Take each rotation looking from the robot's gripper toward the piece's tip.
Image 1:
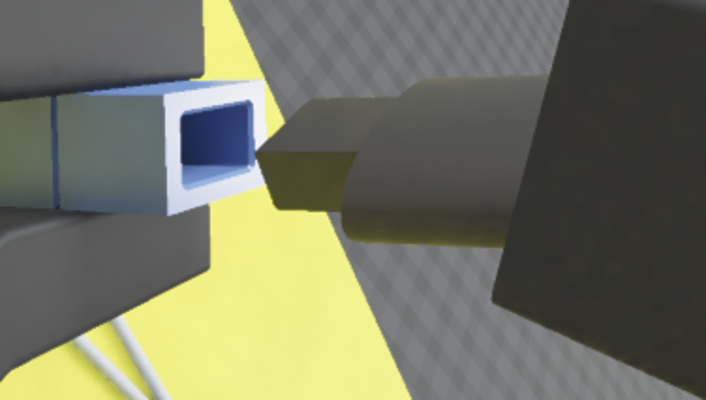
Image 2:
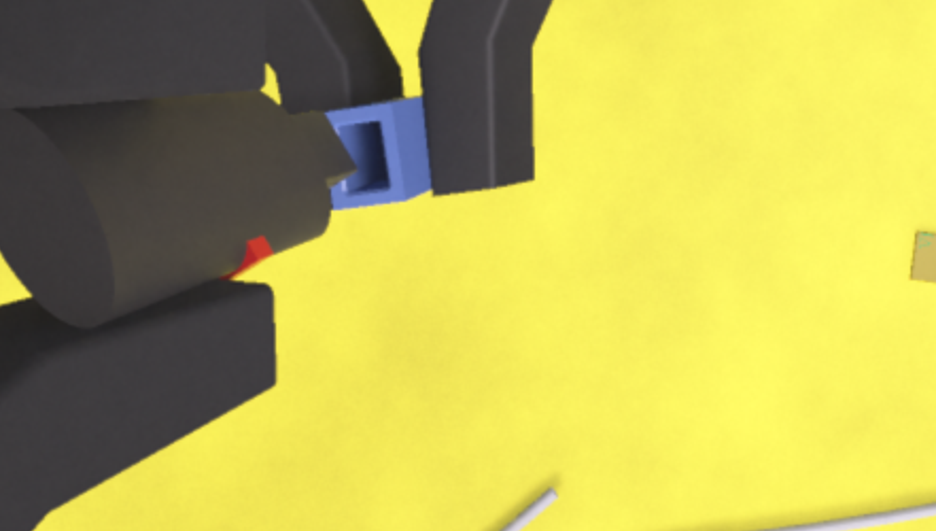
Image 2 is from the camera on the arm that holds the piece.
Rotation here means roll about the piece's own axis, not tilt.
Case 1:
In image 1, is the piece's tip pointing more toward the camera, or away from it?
Away
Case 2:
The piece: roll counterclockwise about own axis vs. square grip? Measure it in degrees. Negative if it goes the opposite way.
30
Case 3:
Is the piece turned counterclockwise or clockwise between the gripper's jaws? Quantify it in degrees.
Counterclockwise, 30°
